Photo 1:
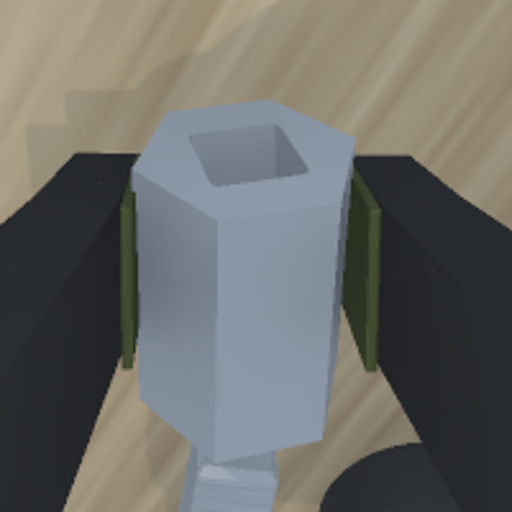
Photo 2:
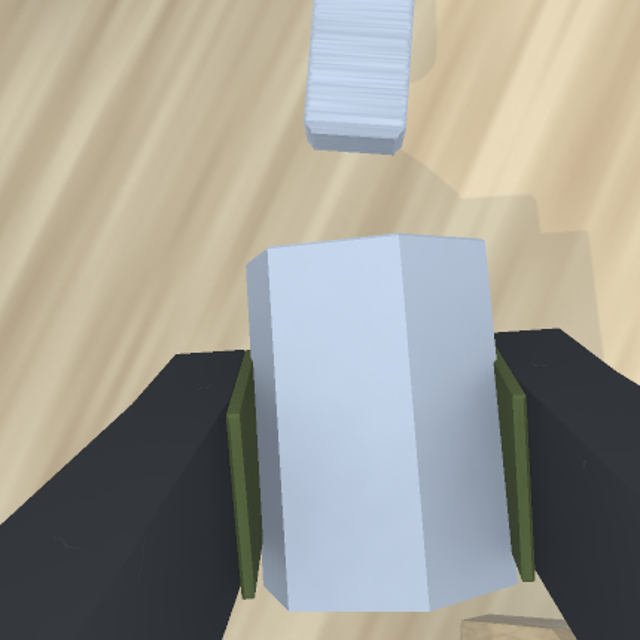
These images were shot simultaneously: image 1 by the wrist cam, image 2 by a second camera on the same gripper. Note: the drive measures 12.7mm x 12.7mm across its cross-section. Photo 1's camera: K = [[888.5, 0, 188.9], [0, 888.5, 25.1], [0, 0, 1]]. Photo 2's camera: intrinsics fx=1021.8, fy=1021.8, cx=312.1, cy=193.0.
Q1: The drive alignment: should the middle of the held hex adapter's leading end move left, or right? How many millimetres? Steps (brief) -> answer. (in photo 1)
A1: Leading end at (240, 380), drive at (237, 441)
Gap along the axis ≈ 13.8 mm
Pushed straight on, it lands at (226, 446)
Its miss has a component of 10.1 px left
Scale that way ≈ 6.47 px/mm
Offset = 10.1 / 6.47 = 1.6 mm
So: 1.6 mm right
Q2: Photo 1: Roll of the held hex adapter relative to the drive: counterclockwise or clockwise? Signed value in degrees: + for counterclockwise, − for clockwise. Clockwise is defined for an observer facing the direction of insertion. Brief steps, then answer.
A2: Across its leading end, its midline runs from (145, 399) to (330, 362)
Matched to the drive, that would run from (144, 379) to (337, 381)
So it's rolled about 15° counterclockwise
So: 15
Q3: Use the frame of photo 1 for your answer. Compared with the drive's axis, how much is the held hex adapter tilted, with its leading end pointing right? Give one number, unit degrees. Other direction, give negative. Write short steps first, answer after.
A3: Leading end at (240, 380)
30 mm back along its center line: (245, 214)
If it were straight, that would be at (276, 214)
The difference has a component of 30.5 px left
At about 7.38 px/mm, that's 30.5 / 7.38 = 4.1 mm
Its back end leans asin(4.1 / 30) = 8° that way, so its leading end points right
So: 8
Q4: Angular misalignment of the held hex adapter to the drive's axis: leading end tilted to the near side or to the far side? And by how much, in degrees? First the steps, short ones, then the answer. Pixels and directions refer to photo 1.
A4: Leading end at (240, 380)
30 mm back along its center line: (245, 214)
If it were straight, that would be at (276, 214)
The difference has a component of 5.2 px to the near side
At about 4.16 px/mm, that's 5.2 / 4.16 = 1.2 mm
Its back end leans asin(1.2 / 30) = 2° that way, so its leading end points to the far side
So: 2 degrees to the far side
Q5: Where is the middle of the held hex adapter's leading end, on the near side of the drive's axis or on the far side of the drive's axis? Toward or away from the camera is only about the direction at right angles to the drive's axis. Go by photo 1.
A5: Near side
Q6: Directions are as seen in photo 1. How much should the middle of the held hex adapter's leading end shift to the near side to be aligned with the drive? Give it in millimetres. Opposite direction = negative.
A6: -1.7
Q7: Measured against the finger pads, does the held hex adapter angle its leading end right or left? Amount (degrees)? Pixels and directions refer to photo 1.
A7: 0 degrees
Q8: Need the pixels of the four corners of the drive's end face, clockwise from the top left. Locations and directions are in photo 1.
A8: (204, 410), (268, 418), (273, 473), (204, 465)
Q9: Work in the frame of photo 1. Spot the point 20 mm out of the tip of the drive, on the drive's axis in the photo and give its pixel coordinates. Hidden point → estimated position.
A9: (259, 343)
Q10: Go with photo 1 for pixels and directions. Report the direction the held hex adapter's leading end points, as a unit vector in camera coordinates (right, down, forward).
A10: [0.00, 0.92, 0.40]
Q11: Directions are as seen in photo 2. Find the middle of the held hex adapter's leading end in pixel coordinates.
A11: (361, 251)
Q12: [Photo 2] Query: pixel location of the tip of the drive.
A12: (353, 144)
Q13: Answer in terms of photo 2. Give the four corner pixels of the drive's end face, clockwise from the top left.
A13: (311, 132), (396, 138), (393, 155), (314, 150)
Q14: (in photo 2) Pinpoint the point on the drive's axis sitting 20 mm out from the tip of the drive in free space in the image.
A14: (342, 300)
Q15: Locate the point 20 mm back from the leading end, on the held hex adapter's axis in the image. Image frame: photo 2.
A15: (373, 414)
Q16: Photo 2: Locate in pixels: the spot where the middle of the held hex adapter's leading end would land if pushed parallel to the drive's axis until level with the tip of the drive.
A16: (368, 143)
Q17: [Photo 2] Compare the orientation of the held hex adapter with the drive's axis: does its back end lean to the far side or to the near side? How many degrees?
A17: 1 degree to the near side
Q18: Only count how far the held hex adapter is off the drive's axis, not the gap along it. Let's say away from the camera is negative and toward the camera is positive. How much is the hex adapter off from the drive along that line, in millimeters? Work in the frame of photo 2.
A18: +1.4 mm
